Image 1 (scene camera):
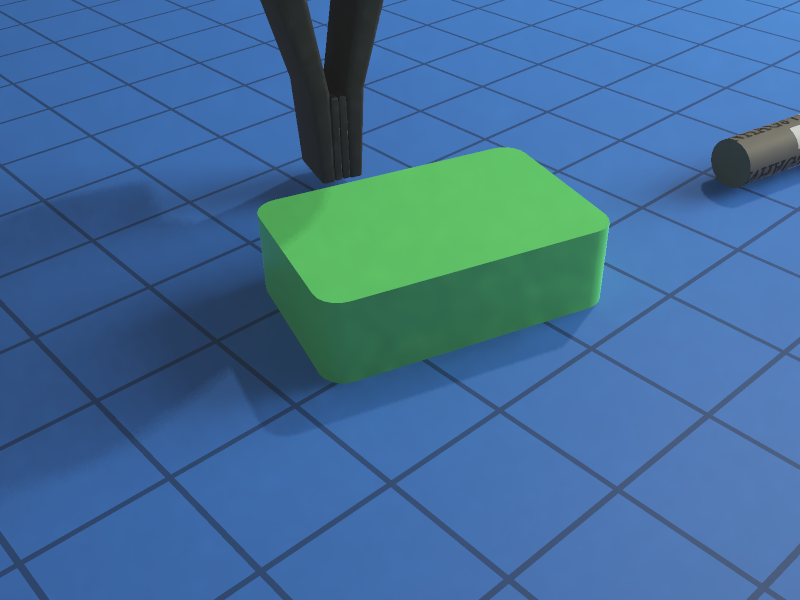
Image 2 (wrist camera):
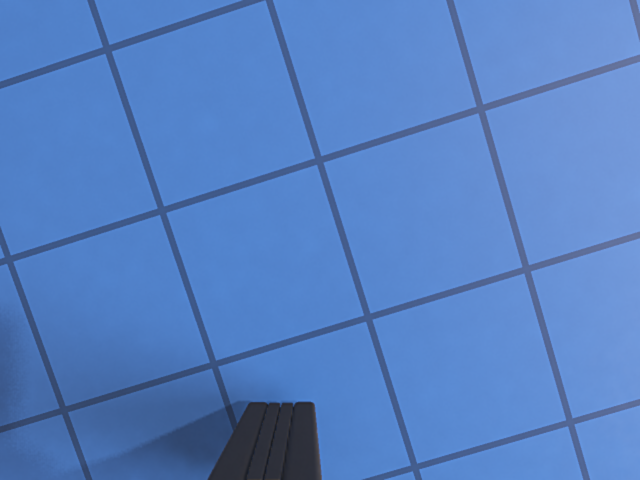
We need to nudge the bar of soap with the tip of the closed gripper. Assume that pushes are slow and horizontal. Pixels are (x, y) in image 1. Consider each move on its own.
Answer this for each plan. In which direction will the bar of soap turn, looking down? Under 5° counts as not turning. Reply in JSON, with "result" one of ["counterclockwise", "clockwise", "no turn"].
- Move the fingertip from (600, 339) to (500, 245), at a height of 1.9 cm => {"result": "counterclockwise"}
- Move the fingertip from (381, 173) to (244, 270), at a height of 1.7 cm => {"result": "counterclockwise"}
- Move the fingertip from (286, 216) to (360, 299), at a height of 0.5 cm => {"result": "counterclockwise"}
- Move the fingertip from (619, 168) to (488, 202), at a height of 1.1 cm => {"result": "counterclockwise"}
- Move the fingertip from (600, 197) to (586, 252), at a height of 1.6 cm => {"result": "clockwise"}
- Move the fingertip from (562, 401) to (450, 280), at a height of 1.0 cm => {"result": "no turn"}
